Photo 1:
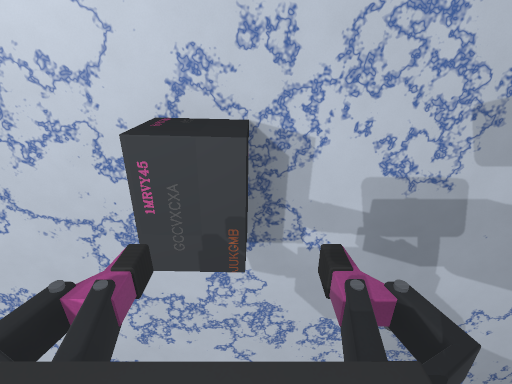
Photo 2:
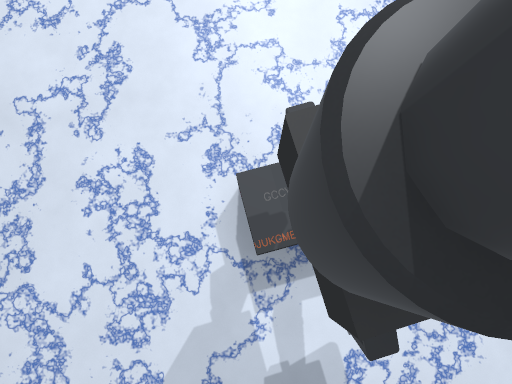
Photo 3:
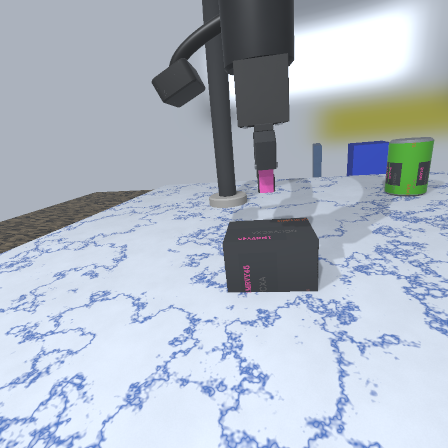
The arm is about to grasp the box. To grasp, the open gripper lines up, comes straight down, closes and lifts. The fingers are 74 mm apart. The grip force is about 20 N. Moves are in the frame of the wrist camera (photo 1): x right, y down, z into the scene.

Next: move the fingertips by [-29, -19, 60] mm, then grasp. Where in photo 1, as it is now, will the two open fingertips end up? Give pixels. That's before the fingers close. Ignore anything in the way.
[142, 208] and [253, 208]

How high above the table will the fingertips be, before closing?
36 mm

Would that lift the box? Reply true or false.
true
